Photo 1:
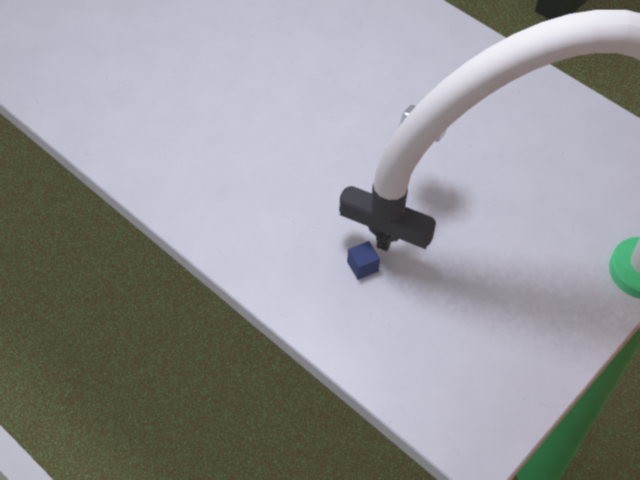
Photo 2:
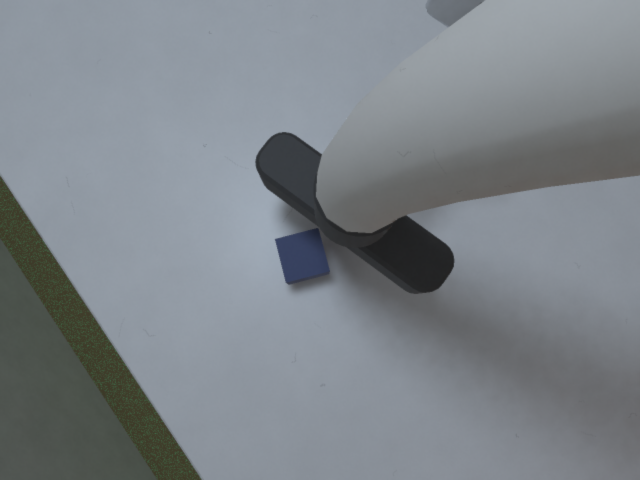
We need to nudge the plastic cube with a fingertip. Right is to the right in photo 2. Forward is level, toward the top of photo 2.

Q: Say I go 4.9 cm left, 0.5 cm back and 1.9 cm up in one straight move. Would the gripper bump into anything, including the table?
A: Yes
